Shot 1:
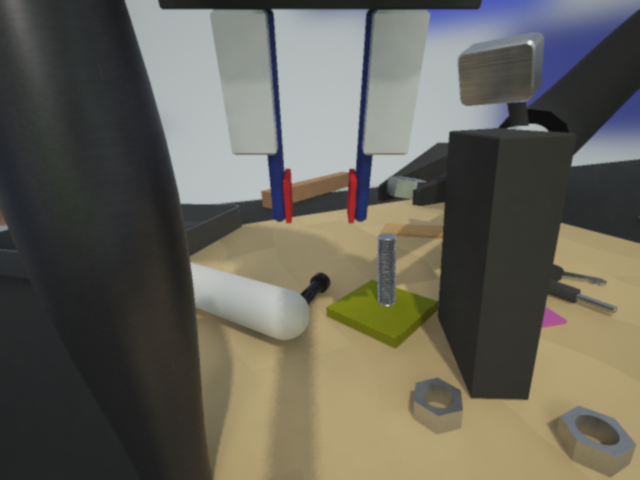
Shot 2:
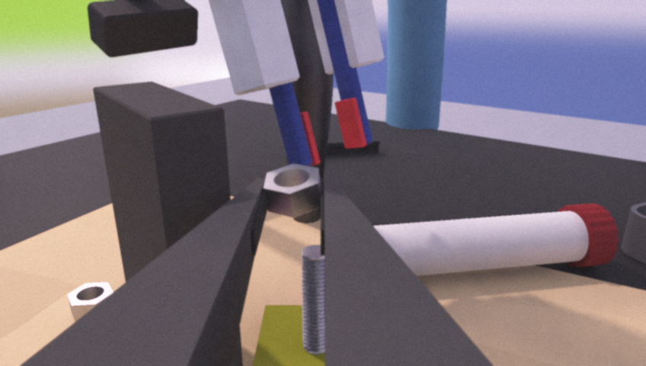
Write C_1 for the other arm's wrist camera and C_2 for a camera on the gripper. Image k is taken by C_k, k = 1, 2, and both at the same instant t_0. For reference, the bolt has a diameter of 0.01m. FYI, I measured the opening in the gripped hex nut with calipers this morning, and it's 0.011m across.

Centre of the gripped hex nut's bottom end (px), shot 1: [404, 195]
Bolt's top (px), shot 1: [386, 236]
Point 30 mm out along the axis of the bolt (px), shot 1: [386, 178]
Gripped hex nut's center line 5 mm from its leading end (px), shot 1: [406, 186]
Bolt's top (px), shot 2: [315, 251]
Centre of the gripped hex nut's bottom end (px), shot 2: [295, 201]
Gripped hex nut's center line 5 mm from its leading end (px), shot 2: [293, 187]
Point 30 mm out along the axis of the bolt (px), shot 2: [315, 166]
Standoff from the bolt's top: 20.7 mm
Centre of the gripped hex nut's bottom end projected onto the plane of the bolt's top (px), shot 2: [296, 260]
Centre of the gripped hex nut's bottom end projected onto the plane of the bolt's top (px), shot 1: [403, 234]
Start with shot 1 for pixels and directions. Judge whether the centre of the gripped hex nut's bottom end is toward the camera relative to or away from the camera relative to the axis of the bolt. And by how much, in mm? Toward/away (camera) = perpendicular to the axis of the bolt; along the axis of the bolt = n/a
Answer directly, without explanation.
Away, 2.5 mm
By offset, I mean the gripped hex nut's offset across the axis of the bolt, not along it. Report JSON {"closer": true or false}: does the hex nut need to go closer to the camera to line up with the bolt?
{"closer": true}
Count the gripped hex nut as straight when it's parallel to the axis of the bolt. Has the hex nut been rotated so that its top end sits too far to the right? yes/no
yes
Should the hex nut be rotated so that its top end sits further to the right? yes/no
no
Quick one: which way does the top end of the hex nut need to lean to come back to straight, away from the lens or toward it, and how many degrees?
Toward the lens, 4°
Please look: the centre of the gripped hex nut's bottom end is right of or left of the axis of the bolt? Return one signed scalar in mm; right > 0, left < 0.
8.5
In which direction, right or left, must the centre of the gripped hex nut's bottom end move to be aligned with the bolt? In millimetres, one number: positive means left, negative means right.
8.5
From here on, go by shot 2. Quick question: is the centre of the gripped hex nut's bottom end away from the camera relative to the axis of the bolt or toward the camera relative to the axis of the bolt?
Toward
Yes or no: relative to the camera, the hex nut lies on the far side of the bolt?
No
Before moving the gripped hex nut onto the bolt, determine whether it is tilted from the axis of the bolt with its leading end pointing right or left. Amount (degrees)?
Right, 7°
